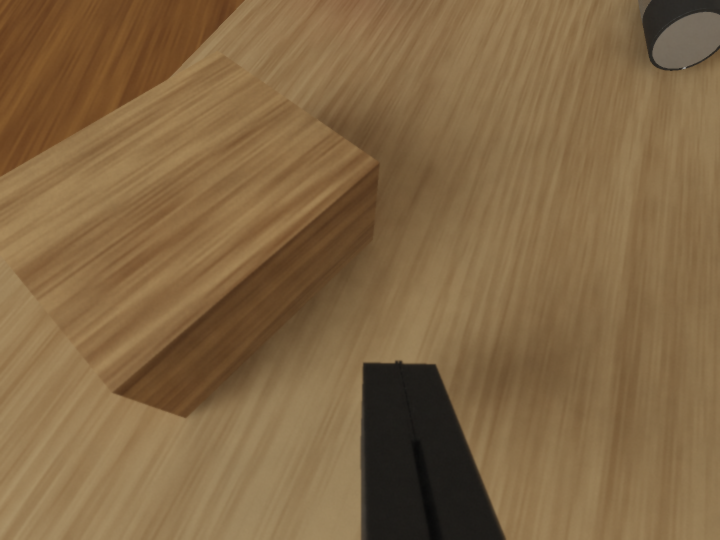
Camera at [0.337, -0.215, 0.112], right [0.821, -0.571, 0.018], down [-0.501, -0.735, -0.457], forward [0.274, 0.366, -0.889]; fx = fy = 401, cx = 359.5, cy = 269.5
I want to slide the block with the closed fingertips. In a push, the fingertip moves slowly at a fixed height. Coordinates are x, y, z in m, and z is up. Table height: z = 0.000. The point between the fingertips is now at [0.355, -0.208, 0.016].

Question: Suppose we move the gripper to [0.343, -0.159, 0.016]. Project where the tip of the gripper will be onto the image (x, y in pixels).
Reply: [252, 269]

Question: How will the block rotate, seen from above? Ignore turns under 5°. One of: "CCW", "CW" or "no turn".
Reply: no turn
